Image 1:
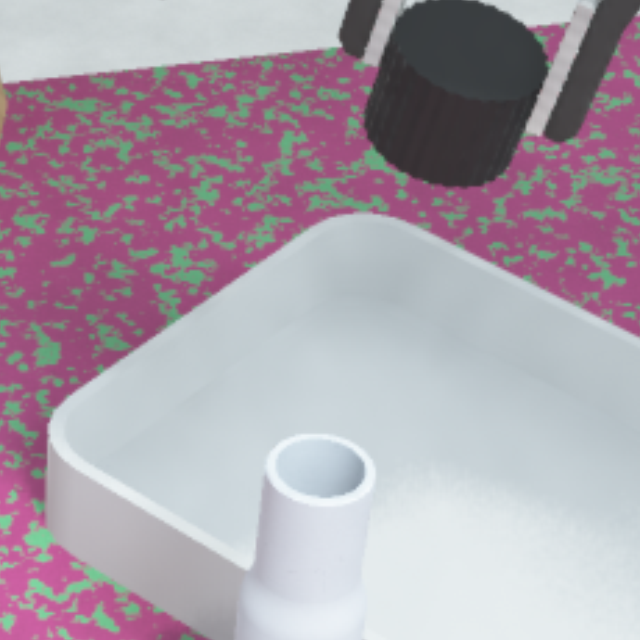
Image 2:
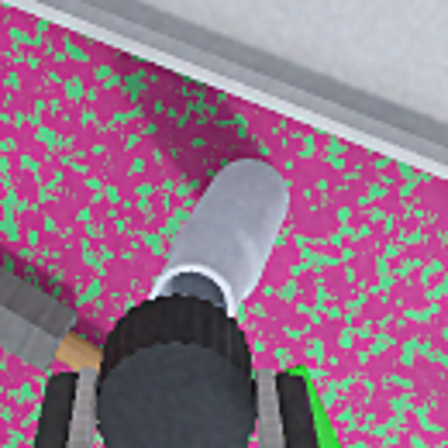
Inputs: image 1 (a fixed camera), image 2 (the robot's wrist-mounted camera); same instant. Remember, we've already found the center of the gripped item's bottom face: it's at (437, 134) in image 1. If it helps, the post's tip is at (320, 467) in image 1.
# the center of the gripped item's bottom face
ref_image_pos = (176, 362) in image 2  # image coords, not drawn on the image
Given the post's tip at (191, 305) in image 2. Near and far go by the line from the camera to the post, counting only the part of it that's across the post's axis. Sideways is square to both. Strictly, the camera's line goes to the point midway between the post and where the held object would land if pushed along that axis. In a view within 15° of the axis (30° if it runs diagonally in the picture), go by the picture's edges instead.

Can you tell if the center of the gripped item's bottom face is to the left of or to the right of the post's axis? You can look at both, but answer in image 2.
right

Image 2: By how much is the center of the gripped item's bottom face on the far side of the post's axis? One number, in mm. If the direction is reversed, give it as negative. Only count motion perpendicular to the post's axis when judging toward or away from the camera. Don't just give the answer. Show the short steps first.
Image 2: leading end at (176, 362), post at (191, 305)
Image 1: leading end at (437, 134), post at (320, 467)
Let g be the gap along the axis, d the offset away from image 2's camera, and s the offset to the right in image 2
s ≈ 1.9 mm
In image 2 it looks 7.4 mm out along the axis: 0.38 g + 0.92 d - 0.01 s = 7.4
In image 1 it looks 43.0 mm out along the axis: 0.77 g - 0.51 d - 0.4 s = 43.0
Solving: g = 48.8 mm, d = -12.1 mm
Answer: -12.1

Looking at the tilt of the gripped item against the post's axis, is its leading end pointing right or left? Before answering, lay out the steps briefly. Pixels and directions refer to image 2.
Leading end at (176, 362)
10 mm back along its center line: (176, 399)
If it were straight, that would be at (160, 393)
The difference has a component of 16.3 px right
At about 8.2 px/mm, that's 16.3 / 8.2 = 2.0 mm
Its back end leans asin(2.0 / 10) = 12° that way, so its leading end points left
Answer: left
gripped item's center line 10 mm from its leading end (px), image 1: (461, 73)
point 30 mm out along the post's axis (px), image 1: (344, 288)
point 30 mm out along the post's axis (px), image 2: (155, 373)
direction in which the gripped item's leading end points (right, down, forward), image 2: [0.02, -0.49, 0.87]
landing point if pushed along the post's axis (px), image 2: (233, 250)
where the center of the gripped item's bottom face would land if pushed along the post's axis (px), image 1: (391, 436)

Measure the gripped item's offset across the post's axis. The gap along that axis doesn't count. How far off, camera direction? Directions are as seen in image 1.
8.6 mm too far from the camera.

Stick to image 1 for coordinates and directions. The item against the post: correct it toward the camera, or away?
toward the camera

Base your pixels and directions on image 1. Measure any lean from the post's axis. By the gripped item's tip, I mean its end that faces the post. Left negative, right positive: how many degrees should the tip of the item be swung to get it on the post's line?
10°
